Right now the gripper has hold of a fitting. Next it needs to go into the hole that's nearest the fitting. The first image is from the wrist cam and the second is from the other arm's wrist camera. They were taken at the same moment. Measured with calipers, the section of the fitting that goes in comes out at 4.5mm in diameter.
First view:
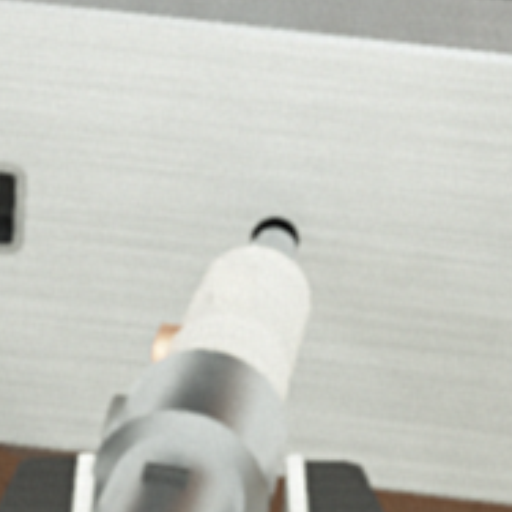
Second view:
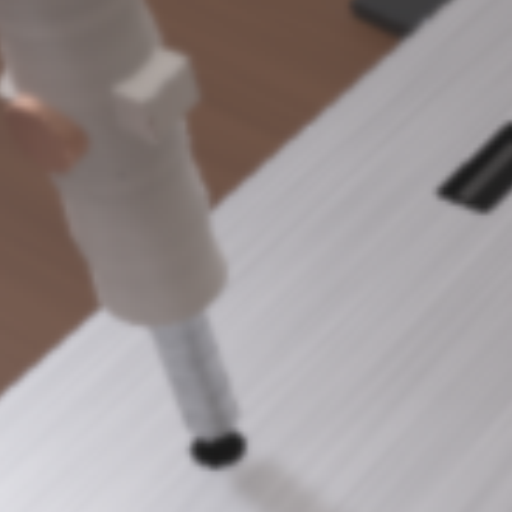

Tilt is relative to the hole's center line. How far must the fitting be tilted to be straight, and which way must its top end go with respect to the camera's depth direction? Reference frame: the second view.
3 degrees, top end away from the camera

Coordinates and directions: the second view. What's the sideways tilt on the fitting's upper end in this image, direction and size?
Left, 4°

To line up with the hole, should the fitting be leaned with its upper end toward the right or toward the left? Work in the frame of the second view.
Its upper end should be leaned toward the right.

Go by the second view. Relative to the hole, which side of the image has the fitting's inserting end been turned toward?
Right
